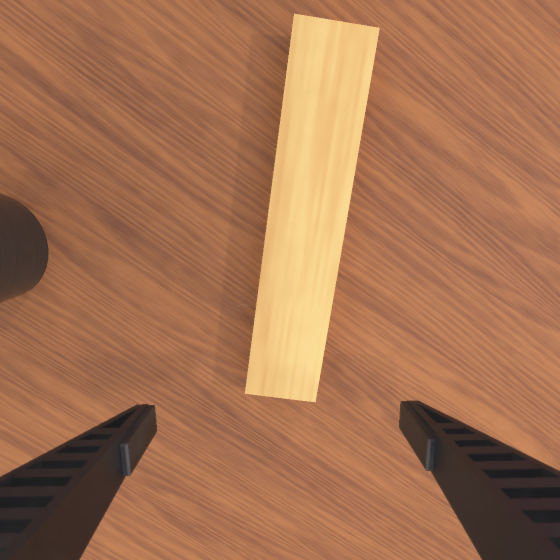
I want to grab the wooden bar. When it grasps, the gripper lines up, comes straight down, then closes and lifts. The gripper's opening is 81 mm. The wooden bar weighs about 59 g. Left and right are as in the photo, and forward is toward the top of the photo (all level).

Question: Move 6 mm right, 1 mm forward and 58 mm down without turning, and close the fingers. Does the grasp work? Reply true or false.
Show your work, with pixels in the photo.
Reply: Open fingertips: (211, 346) and (364, 344)
Their height above the table: 8 mm
Way in: clear.
The fingers overlap it by 7 mm from their tips.
Width at the pads: 38 mm
Once gripped, the pads press on it about 10° from head-on.
Weight: about 59 g
Center of mass: (304, 228), 62 mm horizontally from the middle of where it's gripped
The pads can hold that.
Answer: true

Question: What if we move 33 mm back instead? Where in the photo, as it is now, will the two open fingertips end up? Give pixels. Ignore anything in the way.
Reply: (163, 503) and (392, 499)

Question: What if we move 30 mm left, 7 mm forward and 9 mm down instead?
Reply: (80, 384) and (306, 381)

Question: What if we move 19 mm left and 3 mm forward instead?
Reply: (99, 408) and (344, 404)

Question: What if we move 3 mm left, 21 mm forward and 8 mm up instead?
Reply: (128, 371) and (403, 368)

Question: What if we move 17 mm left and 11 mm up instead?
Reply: (86, 440) and (358, 436)
